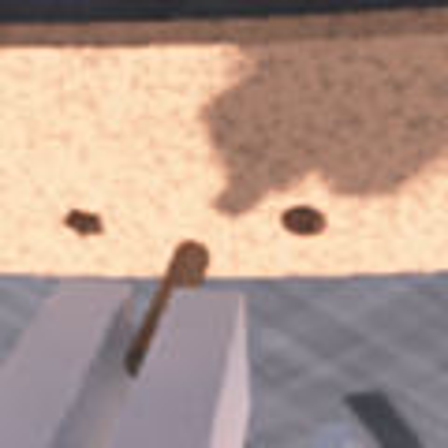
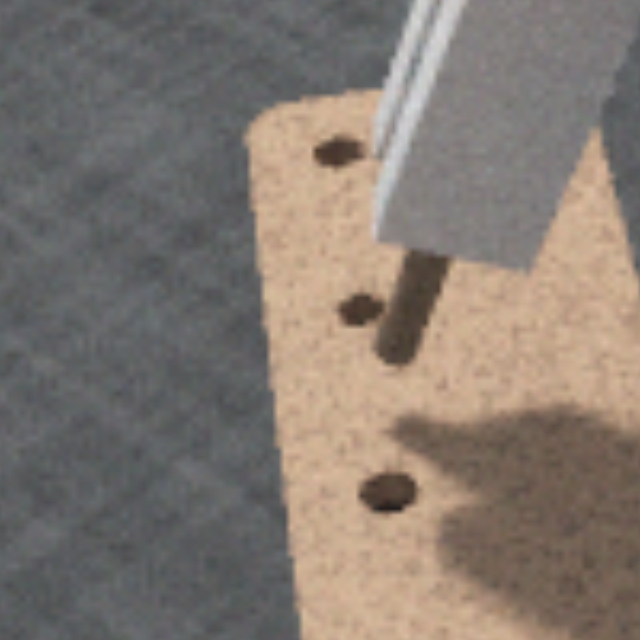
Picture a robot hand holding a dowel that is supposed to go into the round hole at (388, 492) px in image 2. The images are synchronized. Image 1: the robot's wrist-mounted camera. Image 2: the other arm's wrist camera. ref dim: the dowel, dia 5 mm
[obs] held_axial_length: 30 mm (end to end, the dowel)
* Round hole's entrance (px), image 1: (304, 221)
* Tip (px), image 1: (193, 254)
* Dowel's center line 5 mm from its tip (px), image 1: (185, 271)
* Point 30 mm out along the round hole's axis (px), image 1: (278, 397)
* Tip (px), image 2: (392, 353)
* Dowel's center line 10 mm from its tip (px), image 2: (417, 288)
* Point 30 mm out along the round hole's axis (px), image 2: (355, 288)
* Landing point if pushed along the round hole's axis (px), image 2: (400, 406)
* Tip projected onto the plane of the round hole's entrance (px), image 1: (202, 209)
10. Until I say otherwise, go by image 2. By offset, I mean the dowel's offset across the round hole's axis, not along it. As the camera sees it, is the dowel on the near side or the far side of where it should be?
the far side
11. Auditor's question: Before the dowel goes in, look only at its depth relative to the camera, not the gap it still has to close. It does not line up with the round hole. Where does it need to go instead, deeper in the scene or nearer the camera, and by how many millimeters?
Nearer the camera, 13 mm
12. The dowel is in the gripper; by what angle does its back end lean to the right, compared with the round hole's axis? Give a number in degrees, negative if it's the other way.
+22
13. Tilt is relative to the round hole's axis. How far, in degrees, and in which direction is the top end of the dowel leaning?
22° to the right
